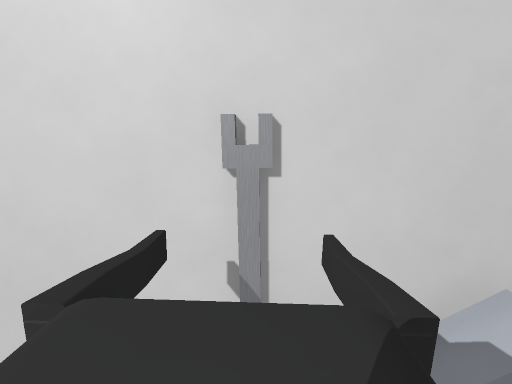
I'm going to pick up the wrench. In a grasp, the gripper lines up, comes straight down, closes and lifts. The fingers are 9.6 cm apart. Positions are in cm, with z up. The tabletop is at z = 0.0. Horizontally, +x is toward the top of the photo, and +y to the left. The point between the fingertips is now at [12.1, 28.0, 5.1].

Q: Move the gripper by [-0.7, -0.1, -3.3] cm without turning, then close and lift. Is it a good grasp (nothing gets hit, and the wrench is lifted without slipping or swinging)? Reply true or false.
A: false

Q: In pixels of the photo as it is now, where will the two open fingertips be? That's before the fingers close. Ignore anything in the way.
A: [184, 236] and [313, 240]

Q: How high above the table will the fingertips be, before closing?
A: 1.8 cm
